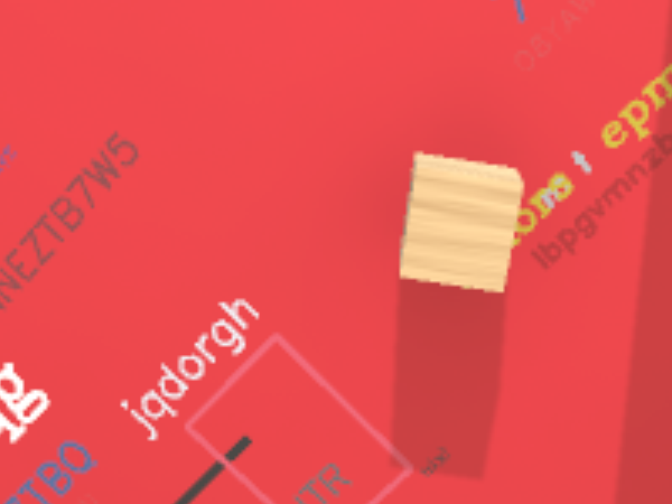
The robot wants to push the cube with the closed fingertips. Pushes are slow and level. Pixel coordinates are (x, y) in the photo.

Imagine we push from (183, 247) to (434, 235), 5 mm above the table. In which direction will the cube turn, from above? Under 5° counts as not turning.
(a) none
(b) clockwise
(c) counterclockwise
c
